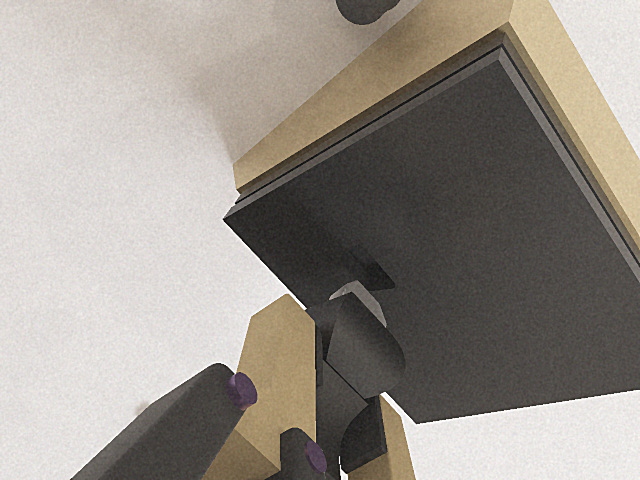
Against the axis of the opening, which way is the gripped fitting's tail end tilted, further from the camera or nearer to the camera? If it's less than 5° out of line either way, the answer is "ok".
ok
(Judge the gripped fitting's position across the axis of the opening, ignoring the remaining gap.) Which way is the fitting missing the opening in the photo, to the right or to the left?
It's missing it to the right.
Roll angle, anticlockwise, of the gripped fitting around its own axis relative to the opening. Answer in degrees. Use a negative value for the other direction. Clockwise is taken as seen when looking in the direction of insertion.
1
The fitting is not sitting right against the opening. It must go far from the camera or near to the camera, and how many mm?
Far from the camera, by 2.0 mm.
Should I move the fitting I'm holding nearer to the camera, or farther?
I should move it farther.
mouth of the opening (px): (365, 270)
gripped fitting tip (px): (361, 295)
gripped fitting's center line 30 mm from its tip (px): (320, 397)
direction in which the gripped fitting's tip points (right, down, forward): [0.33, -0.64, 0.70]
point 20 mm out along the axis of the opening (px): (342, 327)
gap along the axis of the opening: 10.3 mm
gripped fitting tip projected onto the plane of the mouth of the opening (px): (372, 267)
